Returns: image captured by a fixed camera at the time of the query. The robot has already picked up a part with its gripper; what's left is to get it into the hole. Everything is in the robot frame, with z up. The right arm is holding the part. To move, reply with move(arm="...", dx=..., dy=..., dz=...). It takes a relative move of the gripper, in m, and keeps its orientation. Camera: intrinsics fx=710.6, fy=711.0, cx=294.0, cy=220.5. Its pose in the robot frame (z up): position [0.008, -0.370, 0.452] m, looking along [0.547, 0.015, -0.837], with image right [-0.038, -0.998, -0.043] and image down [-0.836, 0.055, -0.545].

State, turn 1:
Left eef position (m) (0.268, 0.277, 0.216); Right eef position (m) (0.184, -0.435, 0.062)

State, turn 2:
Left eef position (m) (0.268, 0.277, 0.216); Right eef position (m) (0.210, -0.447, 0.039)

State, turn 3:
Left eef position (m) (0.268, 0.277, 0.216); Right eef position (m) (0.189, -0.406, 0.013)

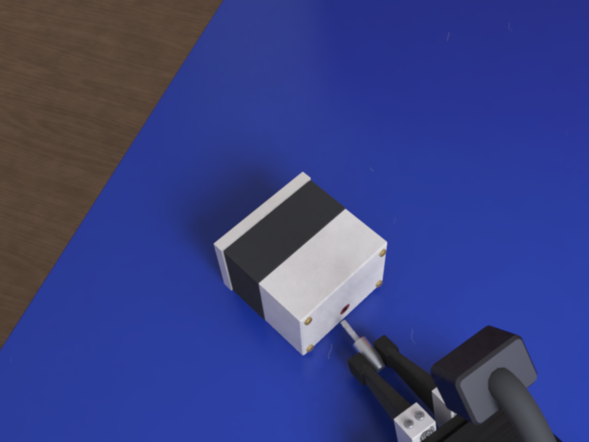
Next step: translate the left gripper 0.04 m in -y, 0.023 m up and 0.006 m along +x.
move(arm="left", dx=0.006, dy=-0.040, dz=0.023)
